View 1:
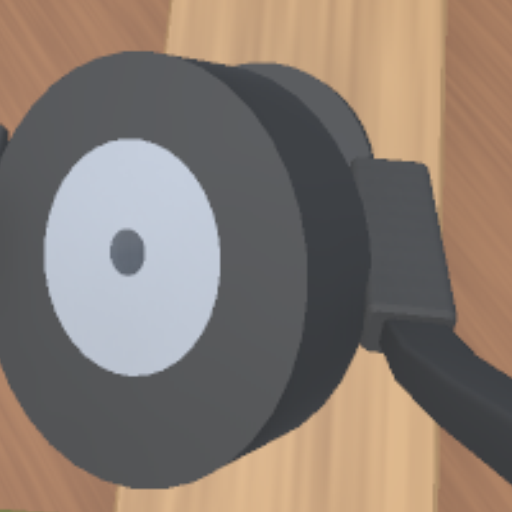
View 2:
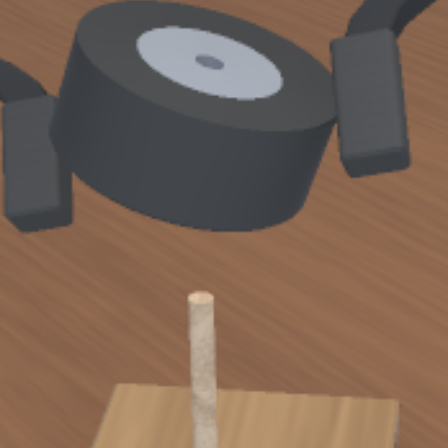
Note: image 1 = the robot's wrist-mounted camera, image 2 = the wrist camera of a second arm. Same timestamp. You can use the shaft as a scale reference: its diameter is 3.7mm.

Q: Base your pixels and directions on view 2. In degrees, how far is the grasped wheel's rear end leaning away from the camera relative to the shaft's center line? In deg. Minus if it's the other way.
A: -3
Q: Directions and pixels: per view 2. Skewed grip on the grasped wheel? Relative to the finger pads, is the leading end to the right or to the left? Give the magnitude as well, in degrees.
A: Left, 30°
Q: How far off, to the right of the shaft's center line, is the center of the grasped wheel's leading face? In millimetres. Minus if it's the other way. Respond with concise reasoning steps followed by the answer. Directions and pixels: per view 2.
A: Leading end at [176, 163], shaft at [200, 297]
Gap along the axis ≈ 19.7 mm
Pushed straight on, it lands at [180, 283]
Its miss has a component of 19.7 px to the left
Scale that way ≈ 6.76 px/mm
Offset = 19.7 / 6.76 = 2.9 mm
Final answer: -2.9
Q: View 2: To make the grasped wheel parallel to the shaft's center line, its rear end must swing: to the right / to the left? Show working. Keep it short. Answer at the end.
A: Leading end at [176, 163]
10 mm back along its center line: [196, 102]
If it were straight, that would be at [174, 98]
The difference has a component of 22.3 px to the right
At about 7.12 px/mm, that's 22.3 / 7.12 = 3.1 mm
Its rear end leans asin(3.1 / 10) = 18° that way, so its leading end points to the left
Final answer: Left
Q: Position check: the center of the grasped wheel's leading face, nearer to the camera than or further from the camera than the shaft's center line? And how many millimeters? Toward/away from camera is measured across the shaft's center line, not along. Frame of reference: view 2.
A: Further, 4.8 mm
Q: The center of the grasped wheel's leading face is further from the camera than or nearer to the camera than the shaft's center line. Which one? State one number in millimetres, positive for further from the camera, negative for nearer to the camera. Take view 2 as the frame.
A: 4.8
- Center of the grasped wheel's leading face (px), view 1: [209, 241]
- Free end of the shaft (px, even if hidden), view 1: [214, 186]
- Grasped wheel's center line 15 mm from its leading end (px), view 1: [135, 251]
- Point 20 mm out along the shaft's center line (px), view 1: [181, 196]
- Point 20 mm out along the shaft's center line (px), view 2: [197, 174]
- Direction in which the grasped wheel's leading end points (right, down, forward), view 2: [-0.21, 0.79, 0.57]
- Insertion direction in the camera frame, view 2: [0.11, 0.85, 0.52]
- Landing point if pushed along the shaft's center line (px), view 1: [238, 225]
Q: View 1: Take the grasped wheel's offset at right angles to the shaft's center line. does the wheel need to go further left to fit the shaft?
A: yes
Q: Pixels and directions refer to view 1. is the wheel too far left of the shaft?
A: no
